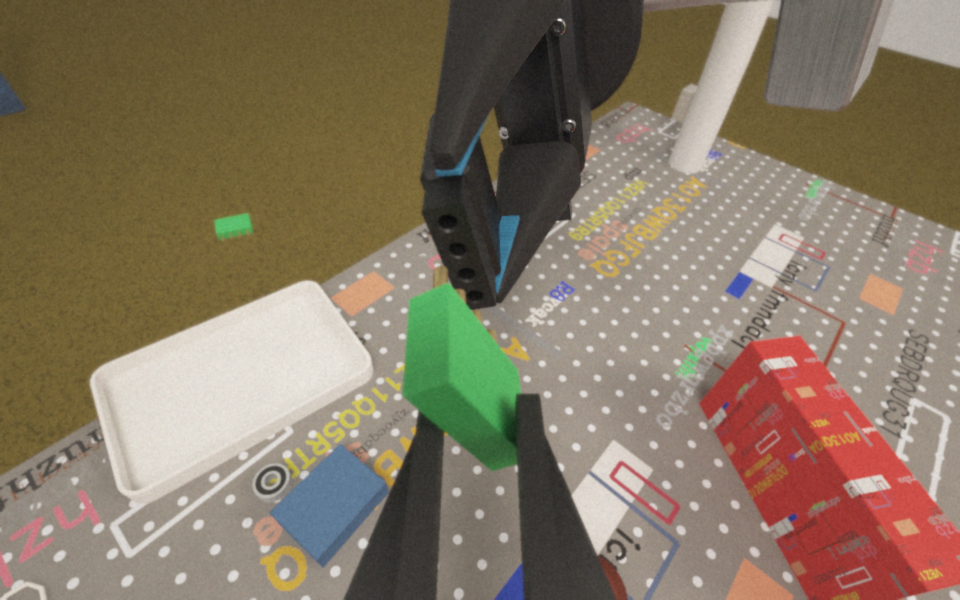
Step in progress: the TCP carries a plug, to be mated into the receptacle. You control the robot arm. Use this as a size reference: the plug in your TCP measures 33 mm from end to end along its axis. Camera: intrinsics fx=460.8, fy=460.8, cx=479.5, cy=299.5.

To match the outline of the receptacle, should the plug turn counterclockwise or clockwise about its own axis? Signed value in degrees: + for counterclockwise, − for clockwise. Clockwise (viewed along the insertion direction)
-14

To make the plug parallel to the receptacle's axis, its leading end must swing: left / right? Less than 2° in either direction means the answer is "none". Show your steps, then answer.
Leading end at (466, 304)
30 mm back along its center line: (472, 416)
If it were straight, that would be at (463, 420)
The difference has a component of 9.2 px right
At about 5.24 px/mm, that's 9.2 / 5.24 = 1.8 mm
Its back end leans asin(1.8 / 30) = 3° that way, so its leading end points left
Final answer: Right

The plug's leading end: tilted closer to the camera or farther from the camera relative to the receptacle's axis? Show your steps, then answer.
If it were straight, the plug would be seen about 48° from end-on
It's seen about 45° from end-on
Its back end leans 48 - 45 = 3° closer to the camera, so its leading end points farther from the camera
Final answer: Farther

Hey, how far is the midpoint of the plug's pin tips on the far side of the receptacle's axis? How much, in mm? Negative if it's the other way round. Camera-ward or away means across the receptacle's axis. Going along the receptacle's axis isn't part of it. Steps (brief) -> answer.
Leading end at (466, 304), receptacle at (462, 263)
Gap along the axis ≈ 6.6 mm
Pushed straight in, it lands at (467, 284)
Its miss has a component of 20.8 px farther from the camera
Scale that way ≈ 2.99 px/mm
Offset = 20.8 / 2.99 = 7.0 mm
Final answer: 7.0

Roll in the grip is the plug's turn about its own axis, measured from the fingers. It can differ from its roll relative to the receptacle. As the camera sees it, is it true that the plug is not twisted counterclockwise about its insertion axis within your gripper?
No

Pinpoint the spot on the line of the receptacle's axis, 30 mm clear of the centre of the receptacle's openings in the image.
(457, 370)

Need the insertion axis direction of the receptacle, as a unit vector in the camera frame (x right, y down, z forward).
[0.01, -0.74, 0.68]

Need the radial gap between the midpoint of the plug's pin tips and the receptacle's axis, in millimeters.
7.1 mm
